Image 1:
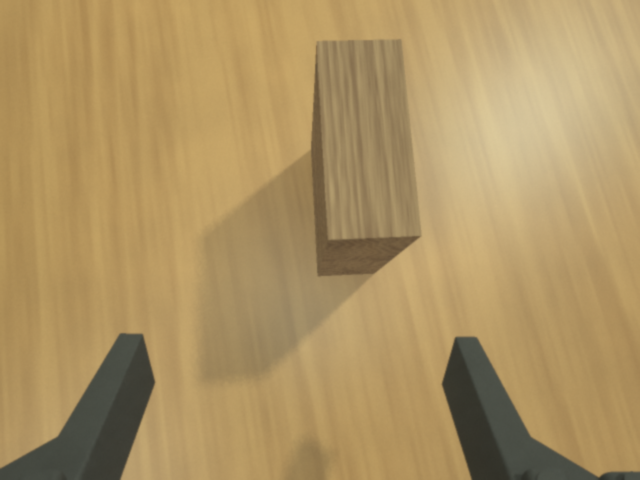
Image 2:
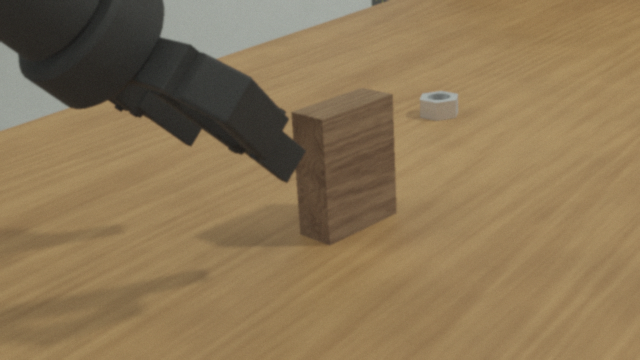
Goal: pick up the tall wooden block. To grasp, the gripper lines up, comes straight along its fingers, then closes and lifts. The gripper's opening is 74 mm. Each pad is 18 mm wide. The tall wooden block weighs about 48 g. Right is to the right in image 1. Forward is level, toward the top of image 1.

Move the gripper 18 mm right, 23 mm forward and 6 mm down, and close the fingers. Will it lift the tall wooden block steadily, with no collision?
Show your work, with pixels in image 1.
Open fingertips: [231, 270] and [499, 275]
Their height above the table: 49 mm
Way in: clear.
The fingers overlap it by 1 mm from their tips.
They meet a corner or a slope.
That's too steep for friction to hold.
Answer: No
